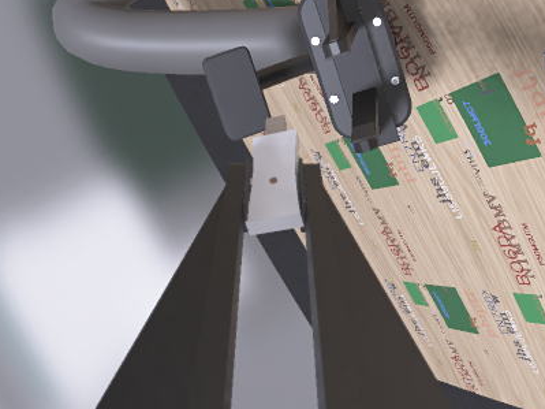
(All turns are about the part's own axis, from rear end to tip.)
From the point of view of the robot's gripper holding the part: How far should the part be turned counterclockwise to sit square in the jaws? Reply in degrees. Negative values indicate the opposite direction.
-13.8
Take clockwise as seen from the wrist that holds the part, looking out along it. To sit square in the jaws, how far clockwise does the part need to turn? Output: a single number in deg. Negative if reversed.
13.8
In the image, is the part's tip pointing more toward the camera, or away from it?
Away
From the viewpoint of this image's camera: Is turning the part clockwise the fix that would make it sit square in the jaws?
Yes
